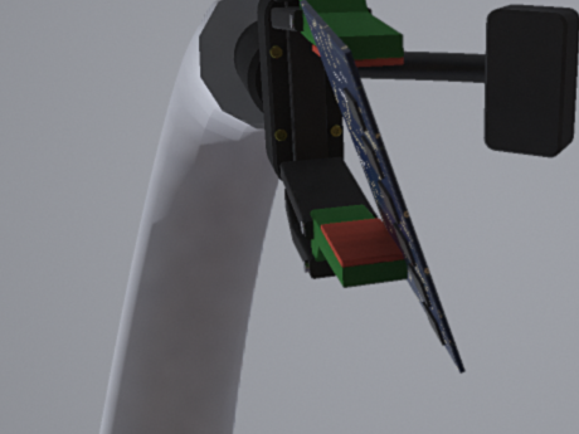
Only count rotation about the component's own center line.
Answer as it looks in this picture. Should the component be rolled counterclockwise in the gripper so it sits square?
no

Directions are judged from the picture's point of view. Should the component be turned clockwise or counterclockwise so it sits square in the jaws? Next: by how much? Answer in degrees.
18.6° clockwise
